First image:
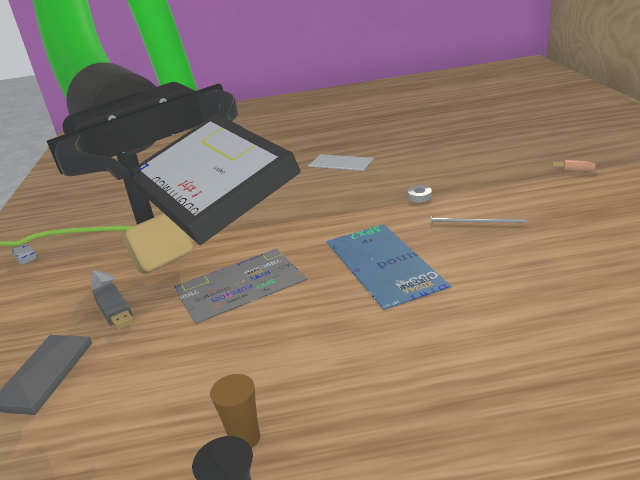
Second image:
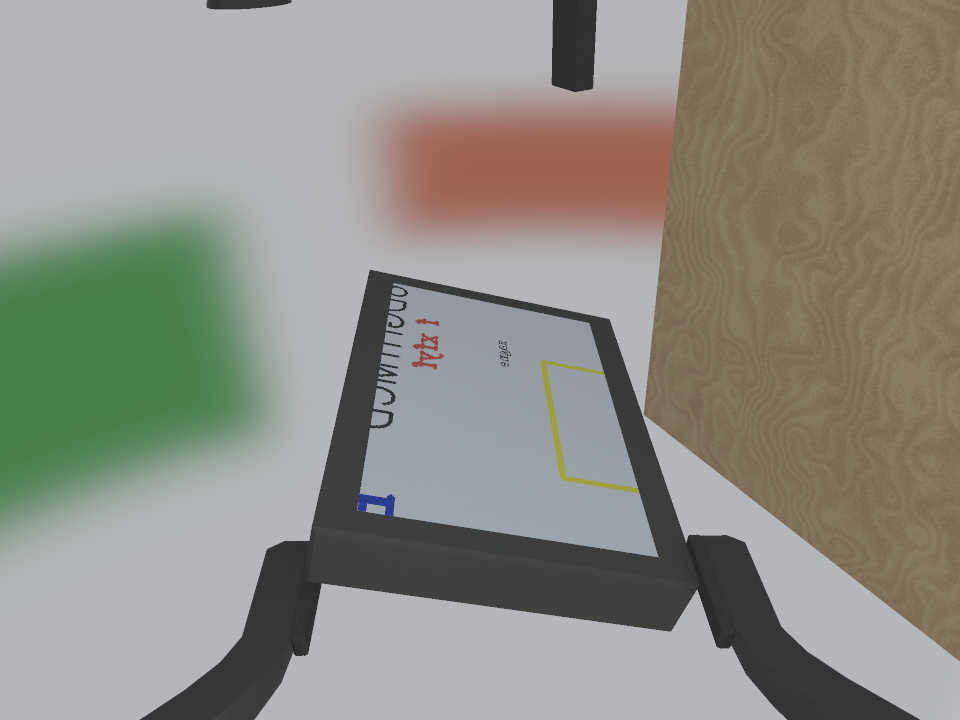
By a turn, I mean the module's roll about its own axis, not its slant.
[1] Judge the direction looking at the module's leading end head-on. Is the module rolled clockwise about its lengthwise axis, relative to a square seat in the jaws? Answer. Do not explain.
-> No
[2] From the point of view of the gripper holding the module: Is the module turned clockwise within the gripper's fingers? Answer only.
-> Yes
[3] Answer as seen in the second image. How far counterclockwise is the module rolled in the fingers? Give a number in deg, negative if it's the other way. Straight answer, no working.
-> -13.4
